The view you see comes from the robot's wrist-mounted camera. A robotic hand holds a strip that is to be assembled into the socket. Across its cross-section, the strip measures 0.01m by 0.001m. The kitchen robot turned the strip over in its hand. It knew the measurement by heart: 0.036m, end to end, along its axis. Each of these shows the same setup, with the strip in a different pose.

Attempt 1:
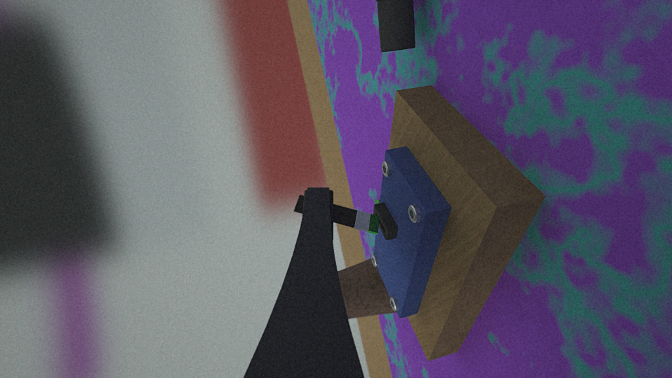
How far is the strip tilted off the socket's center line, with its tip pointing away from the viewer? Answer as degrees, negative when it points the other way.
-8

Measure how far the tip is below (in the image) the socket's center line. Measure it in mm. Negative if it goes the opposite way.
1.2

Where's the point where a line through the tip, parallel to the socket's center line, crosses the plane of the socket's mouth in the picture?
(385, 223)

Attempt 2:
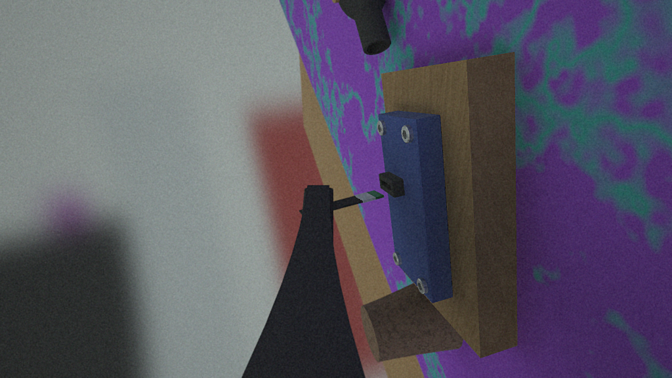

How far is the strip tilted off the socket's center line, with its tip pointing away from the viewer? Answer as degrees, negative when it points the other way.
5

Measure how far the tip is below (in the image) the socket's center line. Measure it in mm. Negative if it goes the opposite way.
2.9

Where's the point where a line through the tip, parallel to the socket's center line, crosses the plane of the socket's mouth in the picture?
(384, 192)

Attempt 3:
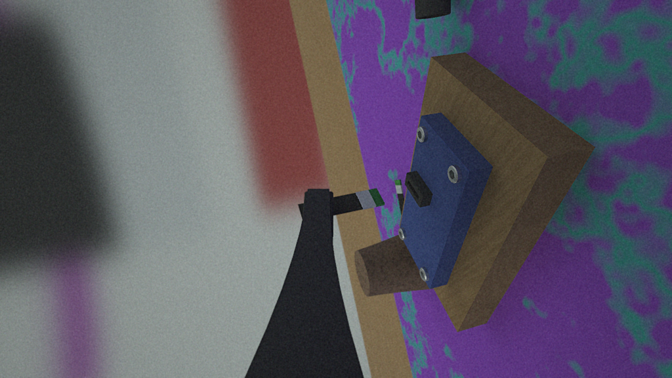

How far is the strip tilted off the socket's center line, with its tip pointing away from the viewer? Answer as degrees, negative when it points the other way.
0

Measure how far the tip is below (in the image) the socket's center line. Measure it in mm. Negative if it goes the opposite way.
0.0

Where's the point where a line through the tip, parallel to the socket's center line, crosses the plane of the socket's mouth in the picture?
(412, 189)

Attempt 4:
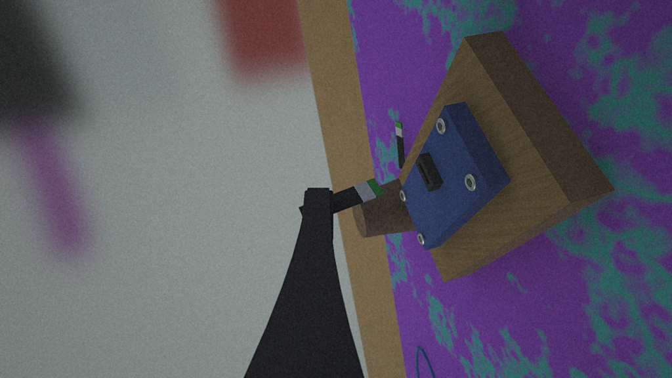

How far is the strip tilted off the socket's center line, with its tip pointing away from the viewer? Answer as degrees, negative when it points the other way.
-2

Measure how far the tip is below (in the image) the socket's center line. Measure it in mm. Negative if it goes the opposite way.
0.8

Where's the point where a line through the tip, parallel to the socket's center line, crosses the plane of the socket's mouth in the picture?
(425, 174)

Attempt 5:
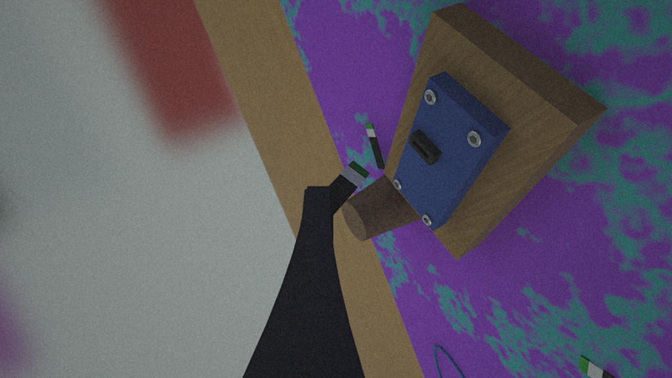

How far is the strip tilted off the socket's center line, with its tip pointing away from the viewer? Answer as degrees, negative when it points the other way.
11

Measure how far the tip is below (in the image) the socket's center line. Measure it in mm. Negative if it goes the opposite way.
-4.2

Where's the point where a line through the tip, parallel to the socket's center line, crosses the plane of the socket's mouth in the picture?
(406, 146)

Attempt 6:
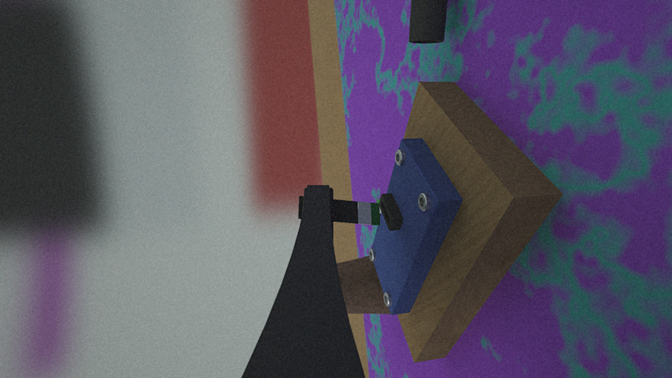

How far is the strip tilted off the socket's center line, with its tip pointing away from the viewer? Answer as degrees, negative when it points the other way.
2

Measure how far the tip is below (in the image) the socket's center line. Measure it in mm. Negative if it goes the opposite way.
0.9

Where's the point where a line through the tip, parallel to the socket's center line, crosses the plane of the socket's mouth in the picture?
(384, 214)
